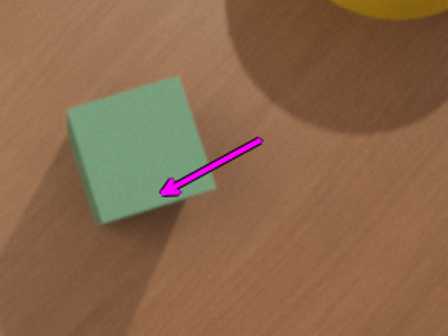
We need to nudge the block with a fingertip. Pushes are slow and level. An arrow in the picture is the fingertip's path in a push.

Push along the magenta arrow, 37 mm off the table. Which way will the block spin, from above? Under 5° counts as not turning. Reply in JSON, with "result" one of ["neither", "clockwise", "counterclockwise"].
{"result": "clockwise"}
